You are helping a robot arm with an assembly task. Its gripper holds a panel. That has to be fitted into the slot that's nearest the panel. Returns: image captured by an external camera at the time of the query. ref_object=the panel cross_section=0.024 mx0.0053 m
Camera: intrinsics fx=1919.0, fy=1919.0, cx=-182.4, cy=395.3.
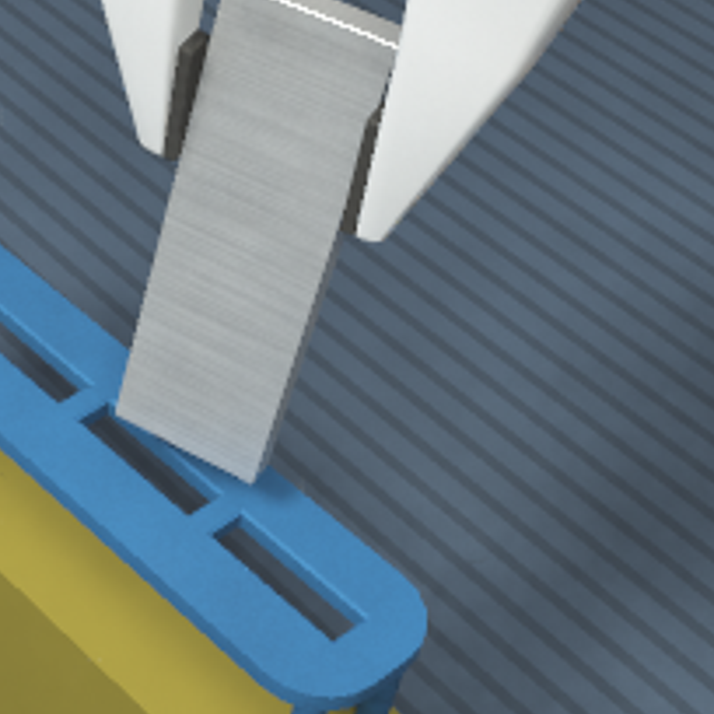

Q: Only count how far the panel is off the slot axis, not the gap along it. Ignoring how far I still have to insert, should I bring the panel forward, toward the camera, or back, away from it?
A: I should bring it back.
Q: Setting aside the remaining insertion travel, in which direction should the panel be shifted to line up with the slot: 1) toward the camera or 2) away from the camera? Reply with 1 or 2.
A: 2
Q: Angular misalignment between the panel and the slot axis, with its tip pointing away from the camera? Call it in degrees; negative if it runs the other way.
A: -5
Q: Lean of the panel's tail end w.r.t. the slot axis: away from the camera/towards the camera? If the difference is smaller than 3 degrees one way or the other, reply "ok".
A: Away
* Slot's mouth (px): (148, 455)
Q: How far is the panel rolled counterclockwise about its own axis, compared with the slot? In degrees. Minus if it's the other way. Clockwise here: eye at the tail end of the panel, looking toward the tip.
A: 17
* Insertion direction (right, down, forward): [0.02, 0.68, 0.73]
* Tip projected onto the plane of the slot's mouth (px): (181, 483)
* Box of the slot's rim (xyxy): [79, 399, 220, 513]
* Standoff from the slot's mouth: 10.2 mm
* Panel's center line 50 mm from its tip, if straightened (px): (236, 197)
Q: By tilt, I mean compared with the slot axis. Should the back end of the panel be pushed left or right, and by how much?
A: Left, 4°
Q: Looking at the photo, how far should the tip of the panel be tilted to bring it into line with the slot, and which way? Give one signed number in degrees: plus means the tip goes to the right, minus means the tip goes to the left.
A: 4°
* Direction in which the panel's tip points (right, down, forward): [-0.08, 0.73, 0.68]
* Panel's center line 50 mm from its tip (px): (266, 180)
